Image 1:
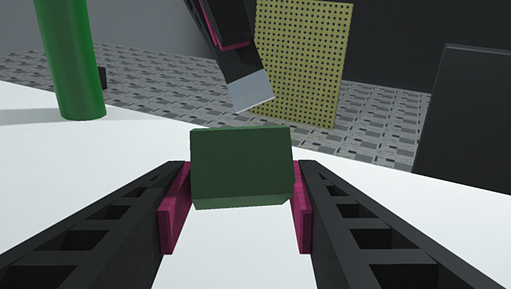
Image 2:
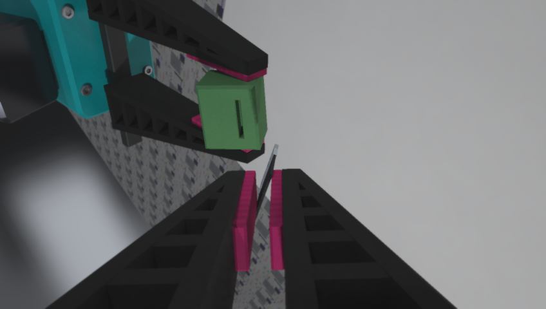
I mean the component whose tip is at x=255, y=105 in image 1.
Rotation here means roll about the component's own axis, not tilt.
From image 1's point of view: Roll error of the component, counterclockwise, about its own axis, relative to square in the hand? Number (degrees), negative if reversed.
21
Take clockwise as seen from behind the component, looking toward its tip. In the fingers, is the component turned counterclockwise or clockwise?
Clockwise
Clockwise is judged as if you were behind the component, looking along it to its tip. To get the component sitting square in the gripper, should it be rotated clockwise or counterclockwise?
Counterclockwise
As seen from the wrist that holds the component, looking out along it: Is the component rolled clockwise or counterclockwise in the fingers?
Clockwise
